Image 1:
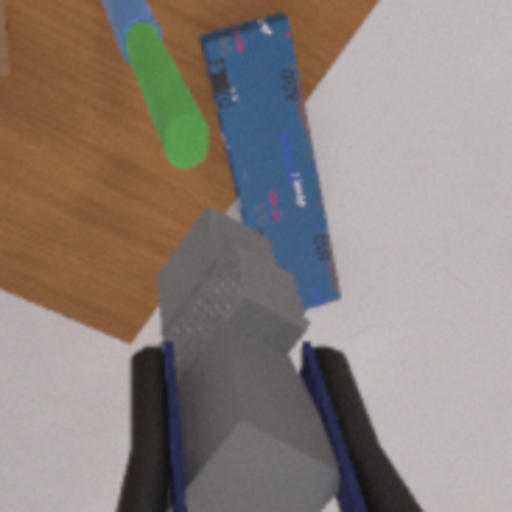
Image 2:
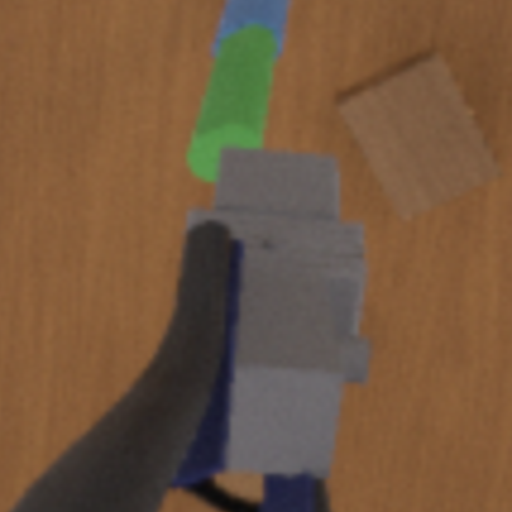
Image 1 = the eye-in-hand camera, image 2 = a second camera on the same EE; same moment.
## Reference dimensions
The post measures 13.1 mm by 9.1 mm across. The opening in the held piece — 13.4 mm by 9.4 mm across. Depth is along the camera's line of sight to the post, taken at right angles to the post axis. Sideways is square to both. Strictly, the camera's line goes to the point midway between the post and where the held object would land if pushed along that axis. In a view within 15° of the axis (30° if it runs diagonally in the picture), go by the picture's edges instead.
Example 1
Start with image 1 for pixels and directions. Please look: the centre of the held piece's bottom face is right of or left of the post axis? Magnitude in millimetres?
4.4 mm left
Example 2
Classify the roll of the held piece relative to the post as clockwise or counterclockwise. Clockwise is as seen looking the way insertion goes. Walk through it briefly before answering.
Across its leading end, its midline runs from (181, 240) to (244, 275)
Matched to the post, that would run from (175, 258) to (250, 258)
So it's rolled about 32° clockwise
Answer: Clockwise
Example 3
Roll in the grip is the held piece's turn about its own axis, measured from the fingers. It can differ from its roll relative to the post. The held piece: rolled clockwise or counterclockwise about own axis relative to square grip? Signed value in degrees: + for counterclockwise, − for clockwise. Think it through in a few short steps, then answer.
Across its leading end, its midline runs from (181, 240) to (244, 275)
Square in the fingers, that would run from (175, 258) to (250, 258)
So it's rolled about 32° clockwise
Answer: -32
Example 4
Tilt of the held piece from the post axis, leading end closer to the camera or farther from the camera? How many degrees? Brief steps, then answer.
If it were straight, the held piece would be seen about 39° from end-on
It's seen about 34° from end-on
Its rear end leans 39 - 34 = 5° closer to the camera, so its leading end points farther from the camera
Answer: 5 degrees farther
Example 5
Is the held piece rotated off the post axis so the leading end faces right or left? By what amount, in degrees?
7 degrees right
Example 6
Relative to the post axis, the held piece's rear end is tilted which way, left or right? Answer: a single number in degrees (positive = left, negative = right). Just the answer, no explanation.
7
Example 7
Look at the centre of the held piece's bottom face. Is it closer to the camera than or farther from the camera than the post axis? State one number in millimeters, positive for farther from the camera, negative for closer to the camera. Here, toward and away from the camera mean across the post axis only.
10.1
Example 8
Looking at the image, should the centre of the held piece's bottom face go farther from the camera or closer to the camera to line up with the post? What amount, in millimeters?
10.1 mm closer
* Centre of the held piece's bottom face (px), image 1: (213, 258)
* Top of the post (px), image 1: (187, 141)
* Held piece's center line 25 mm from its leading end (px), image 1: (229, 351)
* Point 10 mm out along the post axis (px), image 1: (198, 165)
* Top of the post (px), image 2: (224, 153)
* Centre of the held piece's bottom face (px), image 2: (275, 189)
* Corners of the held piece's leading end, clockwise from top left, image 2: (220, 144), (338, 155), (328, 232), (213, 221)
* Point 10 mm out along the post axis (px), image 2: (219, 176)
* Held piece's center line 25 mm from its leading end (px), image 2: (271, 288)
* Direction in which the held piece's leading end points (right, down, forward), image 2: [0.00, -0.42, 0.91]
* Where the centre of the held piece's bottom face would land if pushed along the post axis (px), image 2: (282, 129)
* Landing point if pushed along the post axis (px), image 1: (184, 187)
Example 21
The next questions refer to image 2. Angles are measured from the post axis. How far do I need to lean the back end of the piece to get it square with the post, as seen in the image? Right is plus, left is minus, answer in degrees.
-3°
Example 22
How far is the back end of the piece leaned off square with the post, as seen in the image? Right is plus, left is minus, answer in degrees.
3°
